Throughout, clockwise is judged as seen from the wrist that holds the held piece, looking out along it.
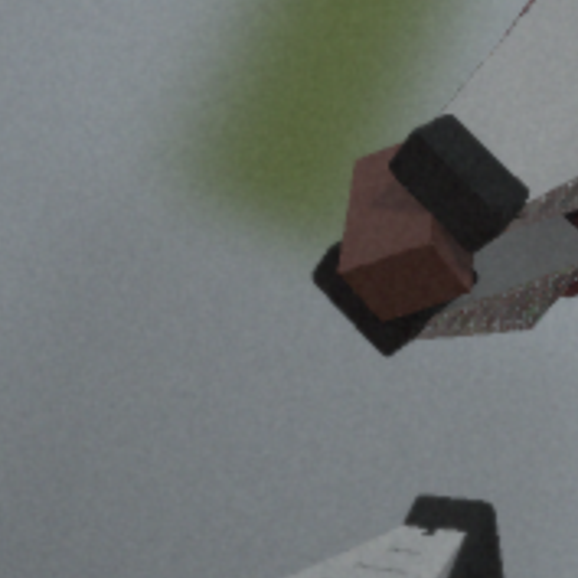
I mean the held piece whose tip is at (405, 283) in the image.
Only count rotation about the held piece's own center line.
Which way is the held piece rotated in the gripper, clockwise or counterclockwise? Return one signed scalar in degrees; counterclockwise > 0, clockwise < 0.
32.0
